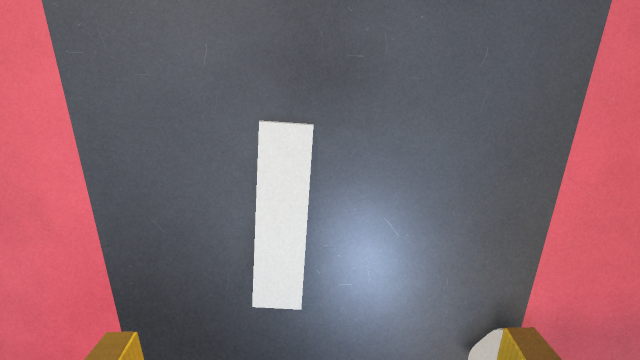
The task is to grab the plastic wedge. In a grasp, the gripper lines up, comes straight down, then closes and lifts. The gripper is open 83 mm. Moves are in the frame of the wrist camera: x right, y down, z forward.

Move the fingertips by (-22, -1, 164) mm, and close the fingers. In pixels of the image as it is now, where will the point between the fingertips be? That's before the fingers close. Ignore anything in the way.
(287, 241)

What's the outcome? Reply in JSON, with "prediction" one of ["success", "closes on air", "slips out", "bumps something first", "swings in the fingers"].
{"prediction": "success"}

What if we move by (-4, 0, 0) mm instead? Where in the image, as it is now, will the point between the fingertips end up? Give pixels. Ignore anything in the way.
(305, 357)

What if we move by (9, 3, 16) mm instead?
(352, 341)

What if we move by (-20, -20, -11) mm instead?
(226, 283)

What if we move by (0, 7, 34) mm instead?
(320, 329)

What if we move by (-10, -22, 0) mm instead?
(280, 265)
